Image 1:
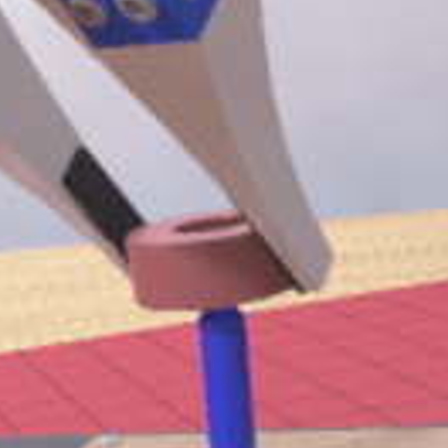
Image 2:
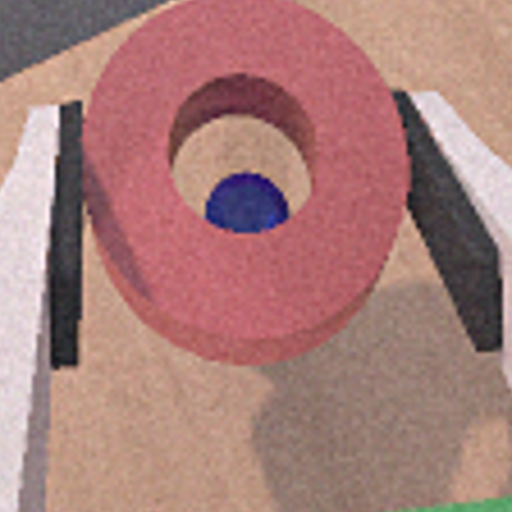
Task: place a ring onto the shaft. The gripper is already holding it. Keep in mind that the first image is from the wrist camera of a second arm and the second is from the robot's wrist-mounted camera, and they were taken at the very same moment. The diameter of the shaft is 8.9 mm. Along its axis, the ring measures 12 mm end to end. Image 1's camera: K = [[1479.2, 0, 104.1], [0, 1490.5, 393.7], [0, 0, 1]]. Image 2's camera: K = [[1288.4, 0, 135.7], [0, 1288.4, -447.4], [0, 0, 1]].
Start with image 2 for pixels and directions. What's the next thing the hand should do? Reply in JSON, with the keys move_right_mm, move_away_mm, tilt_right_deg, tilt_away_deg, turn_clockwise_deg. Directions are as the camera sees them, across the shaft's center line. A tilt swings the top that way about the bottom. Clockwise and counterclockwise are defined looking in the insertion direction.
{"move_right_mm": 1.2, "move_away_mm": -1.1, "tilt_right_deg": 1, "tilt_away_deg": 3, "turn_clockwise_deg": 0}
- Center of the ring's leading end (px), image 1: (219, 290)
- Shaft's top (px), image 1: (220, 306)
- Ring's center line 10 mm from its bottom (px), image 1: (211, 235)
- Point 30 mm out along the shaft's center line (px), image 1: (205, 137)
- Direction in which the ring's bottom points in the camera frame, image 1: [0.16, 0.95, 0.26]
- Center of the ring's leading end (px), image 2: (240, 188)
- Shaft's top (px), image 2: (248, 211)
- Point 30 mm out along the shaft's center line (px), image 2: (268, 94)
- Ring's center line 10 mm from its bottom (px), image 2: (242, 157)
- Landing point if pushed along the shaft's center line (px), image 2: (238, 197)
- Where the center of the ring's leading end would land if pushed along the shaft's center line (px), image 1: (220, 304)
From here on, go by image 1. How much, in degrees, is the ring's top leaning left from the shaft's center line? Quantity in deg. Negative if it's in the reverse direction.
3
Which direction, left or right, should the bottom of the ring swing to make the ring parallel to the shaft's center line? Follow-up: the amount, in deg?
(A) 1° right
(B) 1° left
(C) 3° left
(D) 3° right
C
